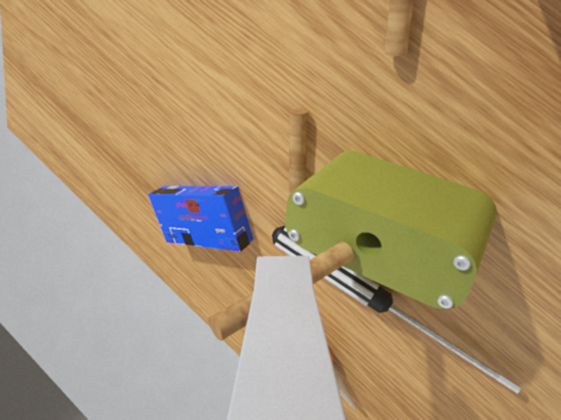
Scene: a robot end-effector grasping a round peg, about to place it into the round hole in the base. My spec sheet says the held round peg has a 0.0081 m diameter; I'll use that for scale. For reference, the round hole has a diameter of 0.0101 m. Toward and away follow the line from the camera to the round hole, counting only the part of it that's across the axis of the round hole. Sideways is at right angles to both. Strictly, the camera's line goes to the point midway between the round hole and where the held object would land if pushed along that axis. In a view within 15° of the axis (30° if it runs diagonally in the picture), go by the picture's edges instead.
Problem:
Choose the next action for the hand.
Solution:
Tilt the round peg's tail end 16° right and 9° to the near side, pivoting on its tip. Move the round peg 5 mm right and 9 mm to the near side. Then push it straight in.
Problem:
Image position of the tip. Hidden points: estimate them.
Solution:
x=345, y=251
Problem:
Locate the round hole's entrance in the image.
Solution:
x=368, y=244
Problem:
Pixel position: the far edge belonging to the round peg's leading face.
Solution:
x=341, y=257
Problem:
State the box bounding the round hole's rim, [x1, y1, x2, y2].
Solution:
[355, 232, 381, 255]
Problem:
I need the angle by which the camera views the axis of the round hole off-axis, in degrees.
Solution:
39°
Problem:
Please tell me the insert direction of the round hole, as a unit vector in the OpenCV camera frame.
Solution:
[0.54, -0.44, 0.72]
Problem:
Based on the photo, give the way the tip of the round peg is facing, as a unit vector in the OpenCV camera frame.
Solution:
[0.77, -0.35, 0.53]
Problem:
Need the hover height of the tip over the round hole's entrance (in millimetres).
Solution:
1 mm
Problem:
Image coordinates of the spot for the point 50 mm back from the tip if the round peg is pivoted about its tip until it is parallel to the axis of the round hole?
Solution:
x=274, y=338
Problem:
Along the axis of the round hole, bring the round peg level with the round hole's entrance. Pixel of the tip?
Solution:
x=347, y=249
